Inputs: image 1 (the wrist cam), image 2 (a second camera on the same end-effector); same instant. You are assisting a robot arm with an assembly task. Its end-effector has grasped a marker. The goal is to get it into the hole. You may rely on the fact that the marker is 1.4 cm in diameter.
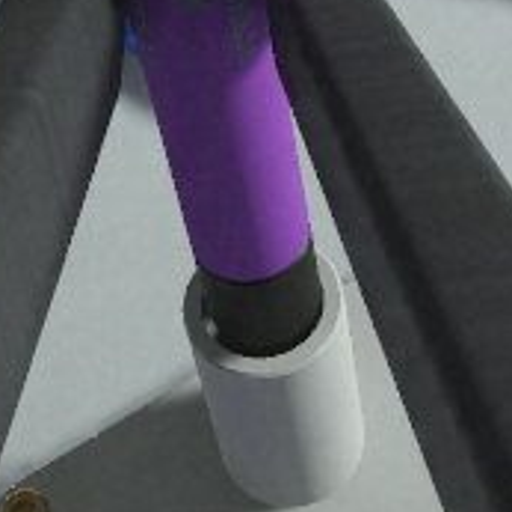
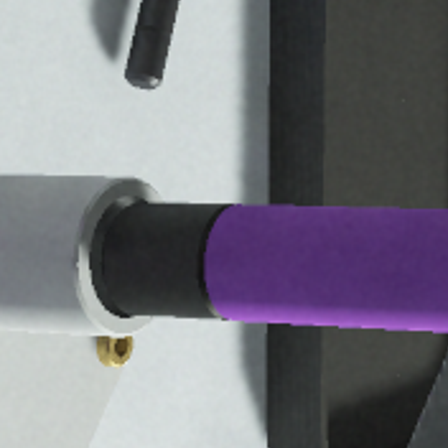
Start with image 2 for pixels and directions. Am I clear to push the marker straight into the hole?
Yes. It's lined up and straight, so slide it straight in.
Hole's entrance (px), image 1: [262, 301]
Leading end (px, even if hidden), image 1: [264, 298]
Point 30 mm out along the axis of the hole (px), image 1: [229, 147]
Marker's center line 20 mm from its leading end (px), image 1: [242, 200]
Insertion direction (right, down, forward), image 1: [0.15, 0.74, 0.66]
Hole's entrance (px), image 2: [129, 256]
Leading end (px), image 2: [133, 258]
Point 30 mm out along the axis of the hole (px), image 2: [350, 266]
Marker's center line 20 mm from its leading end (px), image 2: [277, 263]
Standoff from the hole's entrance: 0 mm
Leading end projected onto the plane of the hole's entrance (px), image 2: [131, 258]
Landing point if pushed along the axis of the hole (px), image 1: [264, 299]
